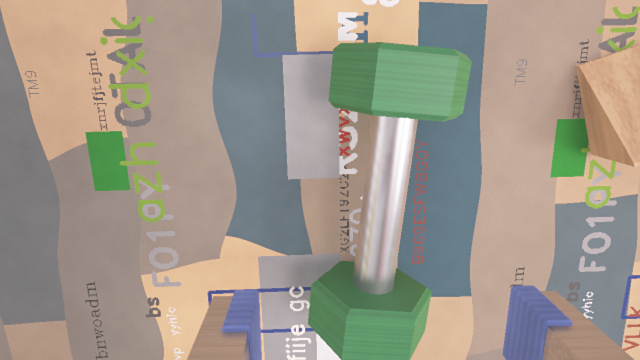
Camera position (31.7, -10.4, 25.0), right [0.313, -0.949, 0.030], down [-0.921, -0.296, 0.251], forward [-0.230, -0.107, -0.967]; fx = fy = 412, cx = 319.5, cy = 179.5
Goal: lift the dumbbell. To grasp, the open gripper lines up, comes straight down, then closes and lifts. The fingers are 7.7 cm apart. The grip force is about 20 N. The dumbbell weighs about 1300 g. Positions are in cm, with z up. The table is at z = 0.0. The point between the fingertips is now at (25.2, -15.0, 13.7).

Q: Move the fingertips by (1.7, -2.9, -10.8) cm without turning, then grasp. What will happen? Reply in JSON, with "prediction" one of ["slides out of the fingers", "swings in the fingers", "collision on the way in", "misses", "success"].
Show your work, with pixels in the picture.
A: Open fingertips: (339, 199) and (474, 197)
Their height above the table: 2.9 cm
Way in: clear.
The fingers overlap it by 1.5 cm from their tips.
Width at the pads: 2.3 cm
Once gripped, the pads press on it head-on.
Weight: about 1300 g
Center of mass: (383, 202), 0.1 cm horizontally from the middle of where it's gripped
The pads can hold that.
Answer: {"prediction": "success"}
